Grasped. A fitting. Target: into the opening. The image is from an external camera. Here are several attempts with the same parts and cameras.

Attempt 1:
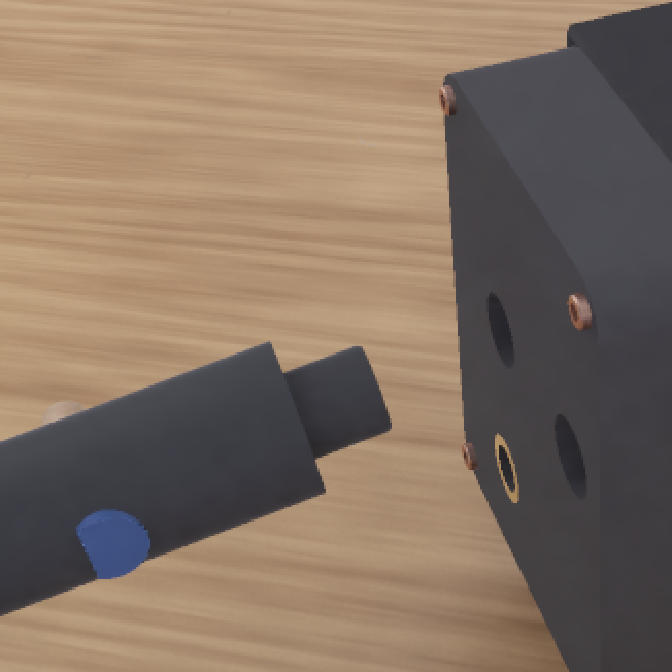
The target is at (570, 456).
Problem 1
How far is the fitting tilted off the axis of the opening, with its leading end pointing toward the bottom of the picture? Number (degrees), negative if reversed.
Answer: -7
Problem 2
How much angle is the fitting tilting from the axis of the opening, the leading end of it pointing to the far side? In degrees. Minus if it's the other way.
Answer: -6
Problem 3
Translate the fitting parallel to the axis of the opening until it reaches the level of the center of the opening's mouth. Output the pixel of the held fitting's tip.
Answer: (568, 340)

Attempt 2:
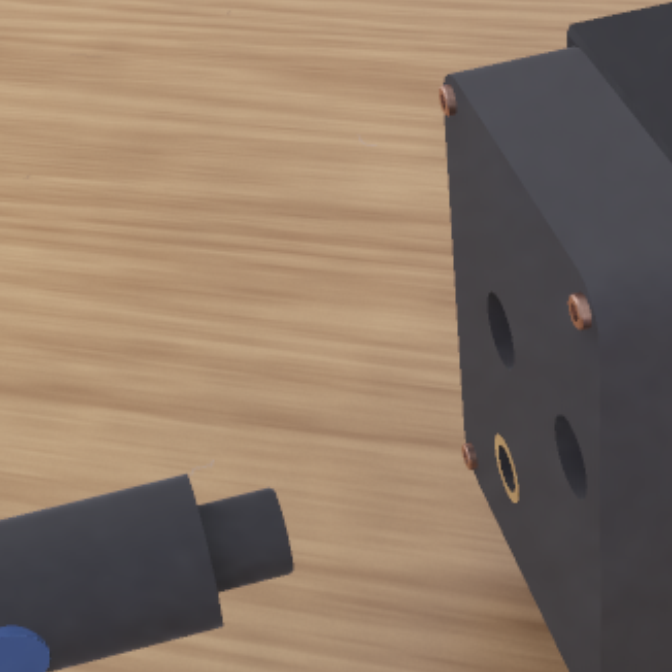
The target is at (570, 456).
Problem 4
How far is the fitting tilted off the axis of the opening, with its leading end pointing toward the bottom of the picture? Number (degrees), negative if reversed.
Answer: 0
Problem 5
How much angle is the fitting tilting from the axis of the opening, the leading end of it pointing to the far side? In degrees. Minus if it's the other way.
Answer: 0
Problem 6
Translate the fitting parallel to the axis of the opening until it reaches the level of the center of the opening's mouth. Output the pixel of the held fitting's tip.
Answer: (570, 456)

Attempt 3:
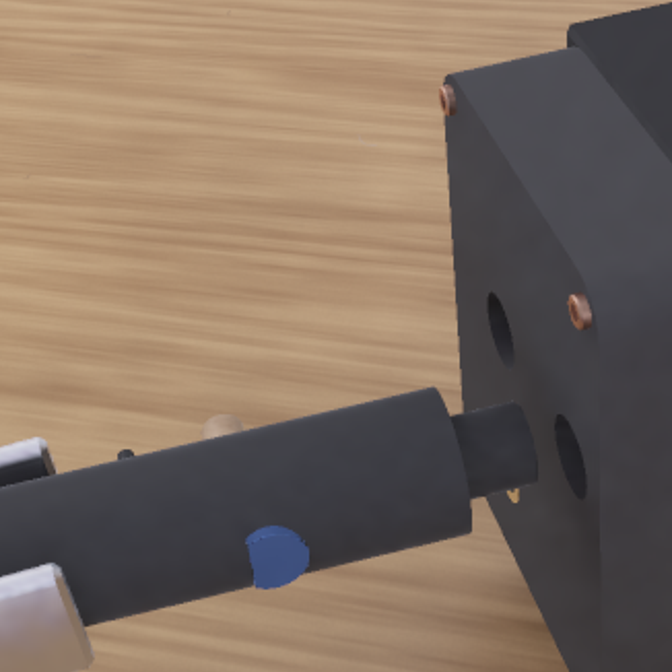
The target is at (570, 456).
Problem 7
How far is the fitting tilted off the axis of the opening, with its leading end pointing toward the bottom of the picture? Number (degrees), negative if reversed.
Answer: 1
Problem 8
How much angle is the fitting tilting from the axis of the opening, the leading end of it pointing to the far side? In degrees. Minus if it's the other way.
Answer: -2
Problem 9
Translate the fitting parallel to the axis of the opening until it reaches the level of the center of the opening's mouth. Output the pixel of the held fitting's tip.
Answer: (560, 433)

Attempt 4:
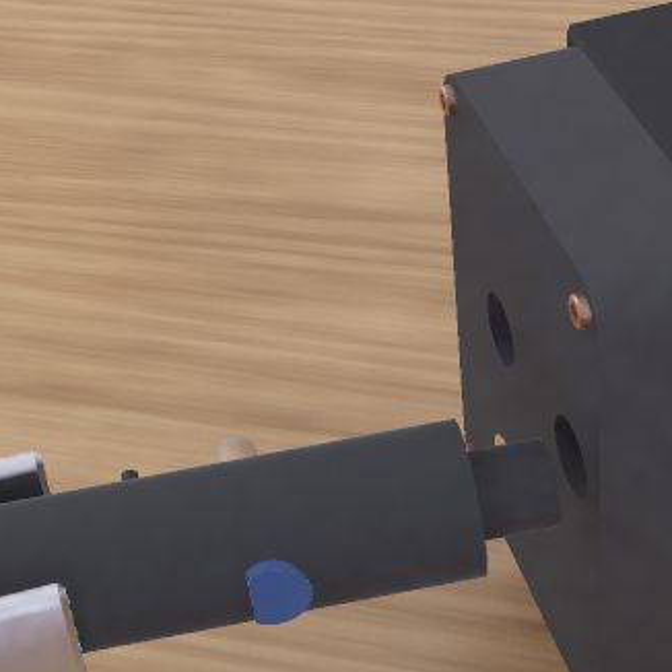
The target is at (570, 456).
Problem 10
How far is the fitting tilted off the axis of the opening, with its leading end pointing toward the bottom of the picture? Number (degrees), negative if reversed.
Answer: 4
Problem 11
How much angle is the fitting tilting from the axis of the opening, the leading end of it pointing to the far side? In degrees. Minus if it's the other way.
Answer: -5
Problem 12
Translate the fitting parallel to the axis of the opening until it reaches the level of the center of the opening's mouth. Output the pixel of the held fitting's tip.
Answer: (596, 469)

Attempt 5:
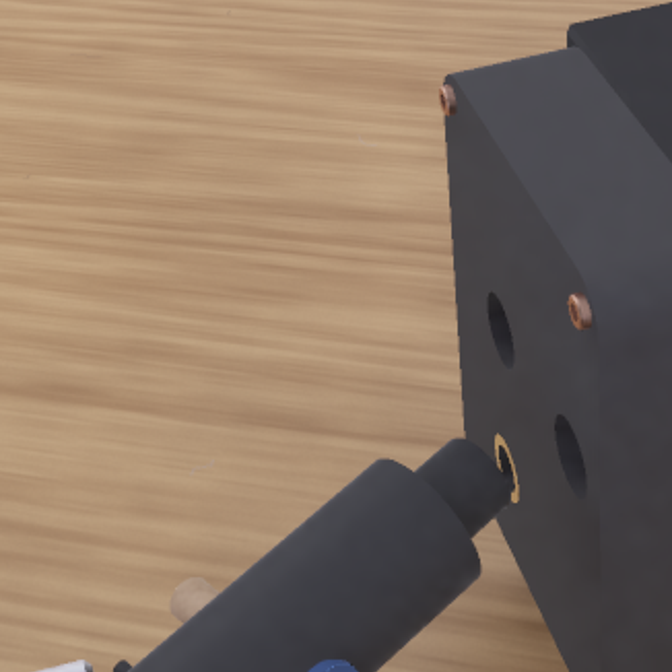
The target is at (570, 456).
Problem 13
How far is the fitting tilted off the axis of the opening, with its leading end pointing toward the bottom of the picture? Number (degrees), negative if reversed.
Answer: -25
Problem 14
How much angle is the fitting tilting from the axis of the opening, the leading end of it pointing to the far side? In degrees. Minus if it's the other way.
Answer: 13
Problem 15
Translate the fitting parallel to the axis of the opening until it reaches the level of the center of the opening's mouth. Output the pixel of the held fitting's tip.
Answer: (566, 449)
